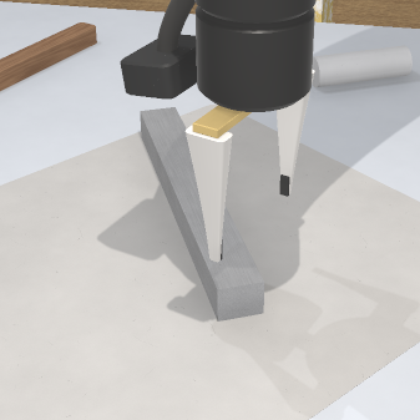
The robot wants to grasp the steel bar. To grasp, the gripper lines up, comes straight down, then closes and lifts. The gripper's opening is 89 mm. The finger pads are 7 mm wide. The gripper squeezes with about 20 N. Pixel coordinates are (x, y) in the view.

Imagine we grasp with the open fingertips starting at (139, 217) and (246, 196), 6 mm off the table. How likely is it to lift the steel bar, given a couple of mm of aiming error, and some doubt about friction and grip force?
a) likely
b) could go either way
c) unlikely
b
